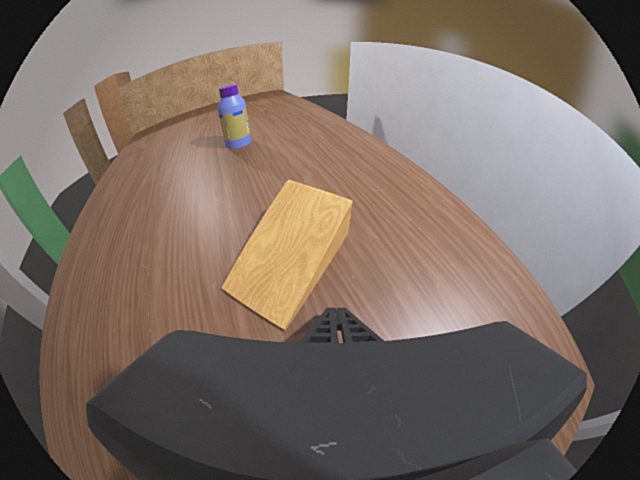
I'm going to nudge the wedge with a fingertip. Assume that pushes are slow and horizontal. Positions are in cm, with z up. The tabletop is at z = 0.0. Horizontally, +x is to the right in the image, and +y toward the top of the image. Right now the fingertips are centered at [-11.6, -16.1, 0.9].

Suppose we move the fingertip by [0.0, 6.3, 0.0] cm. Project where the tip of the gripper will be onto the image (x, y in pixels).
[332, 233]

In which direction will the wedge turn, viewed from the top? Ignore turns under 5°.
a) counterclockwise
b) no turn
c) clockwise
a

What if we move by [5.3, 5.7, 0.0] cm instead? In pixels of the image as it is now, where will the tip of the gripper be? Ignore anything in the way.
[398, 239]
